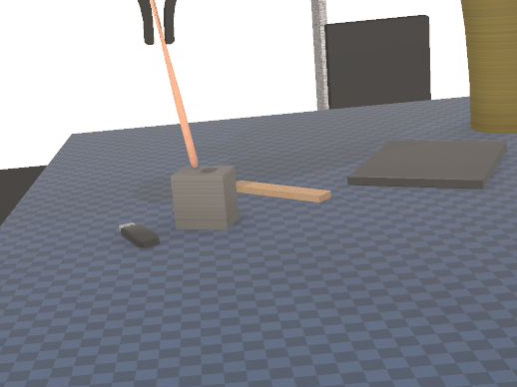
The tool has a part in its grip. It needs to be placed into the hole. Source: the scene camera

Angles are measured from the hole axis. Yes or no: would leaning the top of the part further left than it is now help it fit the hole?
no
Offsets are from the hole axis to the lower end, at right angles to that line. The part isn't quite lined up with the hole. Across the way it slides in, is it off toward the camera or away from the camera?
away
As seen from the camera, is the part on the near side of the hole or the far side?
far
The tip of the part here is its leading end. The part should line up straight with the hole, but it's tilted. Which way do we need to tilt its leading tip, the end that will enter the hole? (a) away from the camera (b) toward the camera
a
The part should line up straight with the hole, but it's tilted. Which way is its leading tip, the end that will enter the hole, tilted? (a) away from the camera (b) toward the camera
b
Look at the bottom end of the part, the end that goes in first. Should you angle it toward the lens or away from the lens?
away
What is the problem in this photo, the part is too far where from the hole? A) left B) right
A
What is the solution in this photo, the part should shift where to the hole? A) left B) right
B
